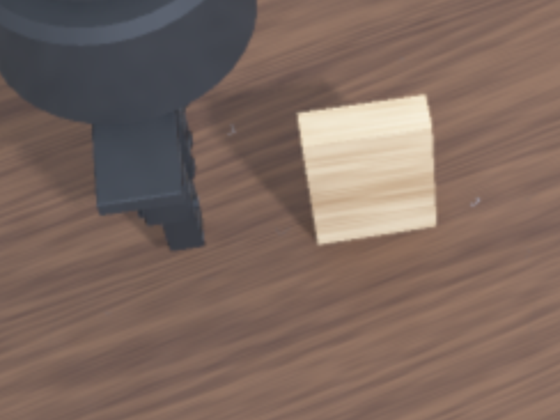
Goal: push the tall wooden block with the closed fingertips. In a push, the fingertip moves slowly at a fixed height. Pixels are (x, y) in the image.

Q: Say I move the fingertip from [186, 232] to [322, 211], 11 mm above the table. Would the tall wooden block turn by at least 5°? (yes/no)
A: no
